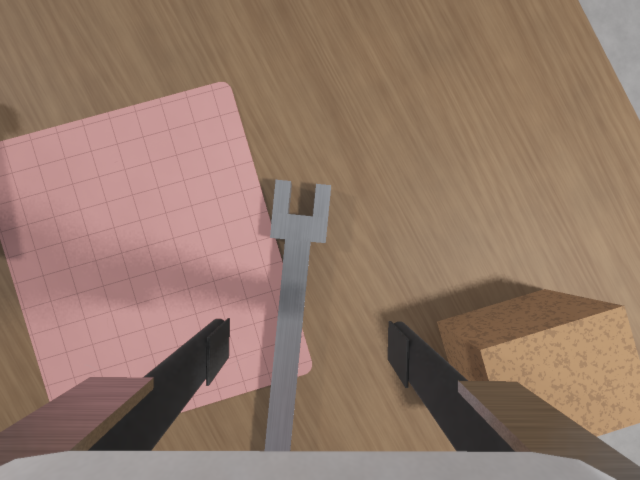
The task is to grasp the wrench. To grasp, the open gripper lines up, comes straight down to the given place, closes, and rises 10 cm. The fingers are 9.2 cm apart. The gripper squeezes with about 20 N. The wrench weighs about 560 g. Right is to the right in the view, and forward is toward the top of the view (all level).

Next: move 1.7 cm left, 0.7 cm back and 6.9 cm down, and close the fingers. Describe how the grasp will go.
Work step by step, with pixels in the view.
Open fingertips: (235, 315) and (344, 317)
Their height above the table: 0.5 cm
Way in: clear.
The fingers overlap it by 0.7 cm from their tips.
Width at the pads: 2.1 cm
Once gripped, the pads press on it head-on.
Weight: about 560 g
Center of mass: (290, 317), 0.0 cm horizontally from the middle of where it's gripped
The pads can hold that.
Answer: It's held firmly, and lifts cleanly.
